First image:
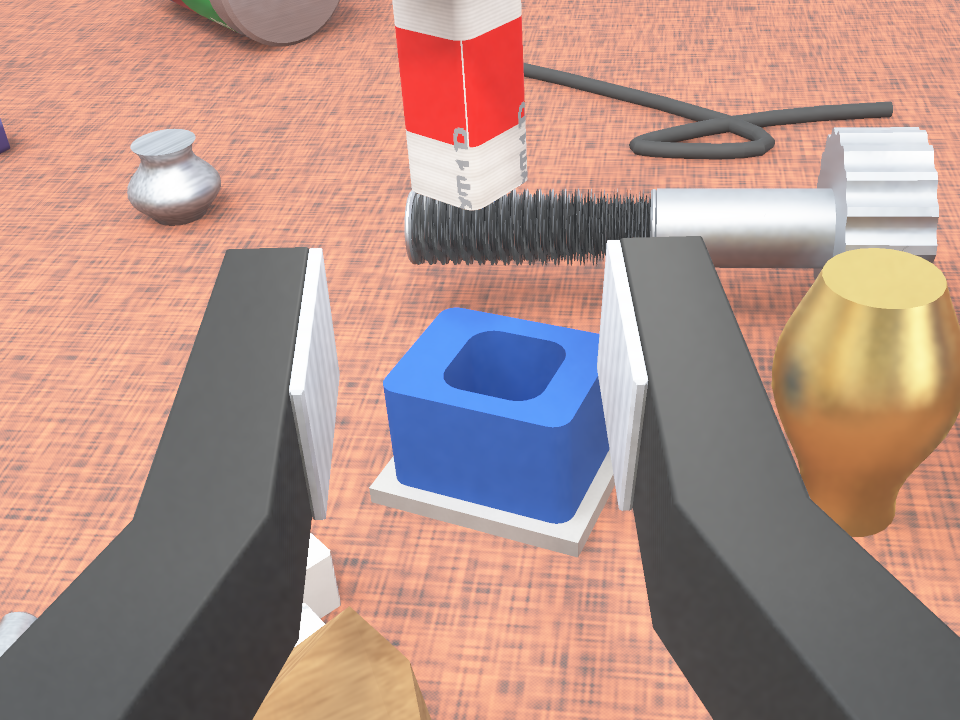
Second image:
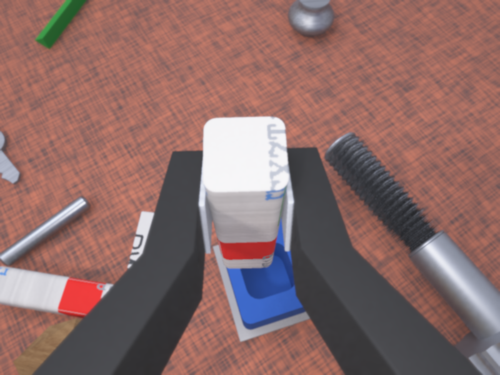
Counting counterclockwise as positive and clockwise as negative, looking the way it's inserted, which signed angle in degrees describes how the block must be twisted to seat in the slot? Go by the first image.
16°
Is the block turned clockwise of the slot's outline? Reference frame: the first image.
Yes.
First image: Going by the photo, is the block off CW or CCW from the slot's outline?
It's off 16° CW.
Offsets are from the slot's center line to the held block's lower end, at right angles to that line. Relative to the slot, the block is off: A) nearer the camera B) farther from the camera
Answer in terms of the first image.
A
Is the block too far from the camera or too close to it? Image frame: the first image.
Too close to the camera, by 7.1 mm.
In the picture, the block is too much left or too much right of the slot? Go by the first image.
Too much left
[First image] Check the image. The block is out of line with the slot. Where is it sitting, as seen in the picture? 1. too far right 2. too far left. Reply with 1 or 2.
2
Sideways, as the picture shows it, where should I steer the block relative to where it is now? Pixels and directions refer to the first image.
Further right
